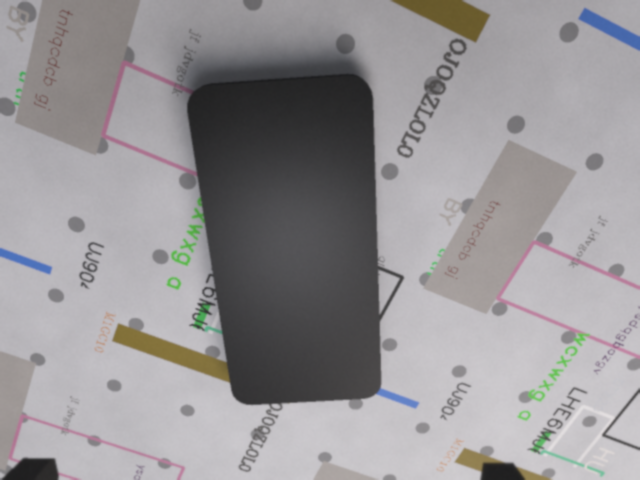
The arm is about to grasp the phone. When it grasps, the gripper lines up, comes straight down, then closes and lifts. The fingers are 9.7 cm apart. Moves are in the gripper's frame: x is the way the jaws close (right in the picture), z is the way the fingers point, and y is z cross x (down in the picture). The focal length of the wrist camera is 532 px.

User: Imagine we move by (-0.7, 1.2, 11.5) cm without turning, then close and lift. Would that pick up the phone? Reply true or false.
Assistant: false
